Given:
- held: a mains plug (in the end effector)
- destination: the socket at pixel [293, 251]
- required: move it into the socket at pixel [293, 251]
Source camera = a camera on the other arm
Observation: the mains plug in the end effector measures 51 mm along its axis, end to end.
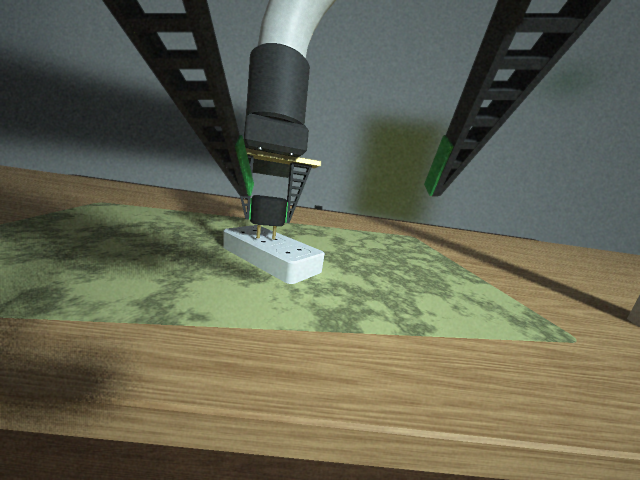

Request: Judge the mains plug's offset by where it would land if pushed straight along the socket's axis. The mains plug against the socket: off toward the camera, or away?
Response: away
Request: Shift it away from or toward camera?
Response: Toward
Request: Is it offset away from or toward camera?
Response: Away
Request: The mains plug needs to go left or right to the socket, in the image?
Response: Right
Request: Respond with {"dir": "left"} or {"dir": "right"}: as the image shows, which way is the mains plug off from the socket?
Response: {"dir": "left"}
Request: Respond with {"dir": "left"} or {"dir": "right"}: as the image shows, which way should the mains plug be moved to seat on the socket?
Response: {"dir": "right"}
